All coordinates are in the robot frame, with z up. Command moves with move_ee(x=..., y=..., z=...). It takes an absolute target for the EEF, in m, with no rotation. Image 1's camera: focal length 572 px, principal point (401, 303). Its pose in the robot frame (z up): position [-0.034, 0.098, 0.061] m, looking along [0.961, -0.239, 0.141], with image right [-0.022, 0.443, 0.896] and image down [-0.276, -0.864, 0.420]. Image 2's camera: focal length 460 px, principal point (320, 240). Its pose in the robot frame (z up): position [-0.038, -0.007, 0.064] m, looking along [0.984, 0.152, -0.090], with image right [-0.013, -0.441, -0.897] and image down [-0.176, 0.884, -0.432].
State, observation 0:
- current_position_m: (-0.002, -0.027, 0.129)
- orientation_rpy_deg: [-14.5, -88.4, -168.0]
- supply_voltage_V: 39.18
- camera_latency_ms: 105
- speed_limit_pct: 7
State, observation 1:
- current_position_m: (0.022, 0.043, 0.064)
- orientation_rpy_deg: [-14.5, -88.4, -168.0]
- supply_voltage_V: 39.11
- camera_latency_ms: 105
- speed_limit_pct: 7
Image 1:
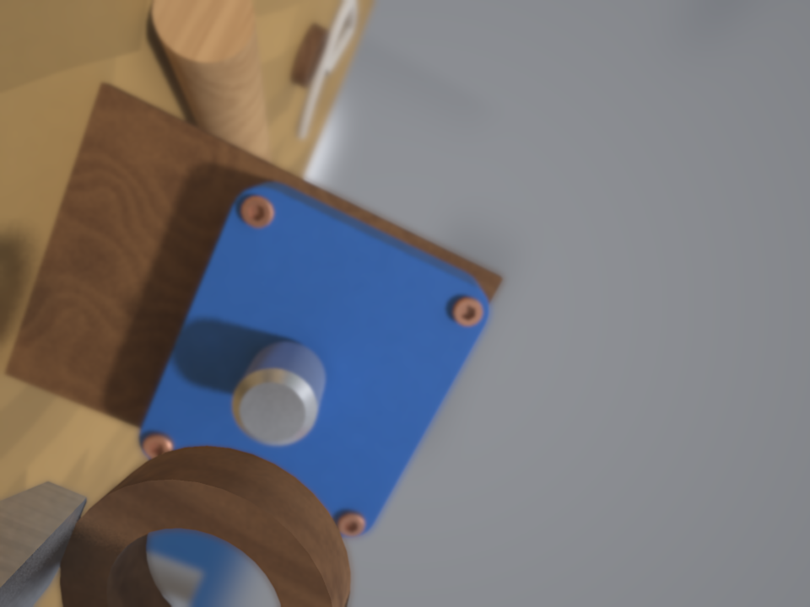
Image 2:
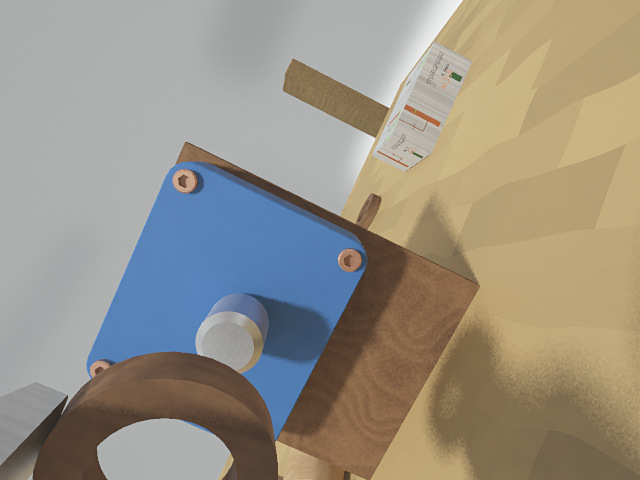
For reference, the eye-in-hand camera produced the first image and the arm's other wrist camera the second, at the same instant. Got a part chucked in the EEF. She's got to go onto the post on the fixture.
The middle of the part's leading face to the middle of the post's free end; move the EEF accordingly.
move_ee(x=0.062, y=0.043, z=0.062)
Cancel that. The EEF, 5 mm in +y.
move_ee(x=0.022, y=0.048, z=0.064)
